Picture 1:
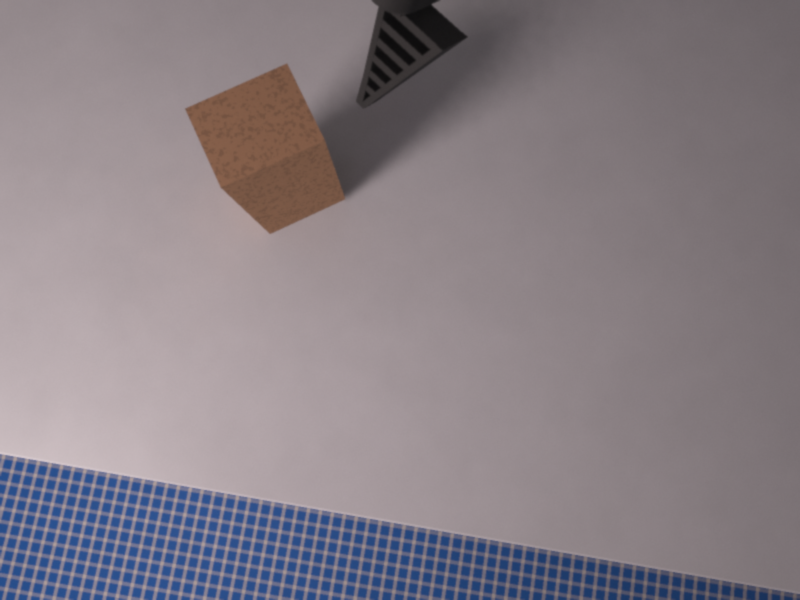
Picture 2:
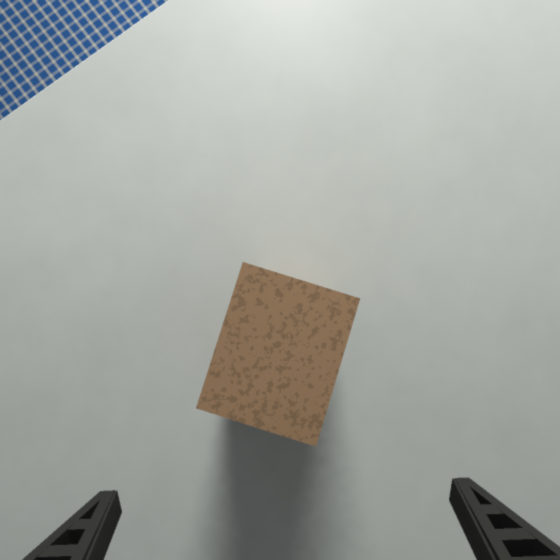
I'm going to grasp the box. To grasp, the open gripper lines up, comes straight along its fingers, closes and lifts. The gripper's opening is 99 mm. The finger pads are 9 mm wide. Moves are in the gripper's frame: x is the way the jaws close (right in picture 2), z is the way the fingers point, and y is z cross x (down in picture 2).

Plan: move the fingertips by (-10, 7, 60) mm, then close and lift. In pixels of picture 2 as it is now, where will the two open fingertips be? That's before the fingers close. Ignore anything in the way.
(146, 396) and (370, 388)

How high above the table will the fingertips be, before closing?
75 mm

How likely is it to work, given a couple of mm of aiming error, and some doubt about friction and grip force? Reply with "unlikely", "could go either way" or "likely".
likely
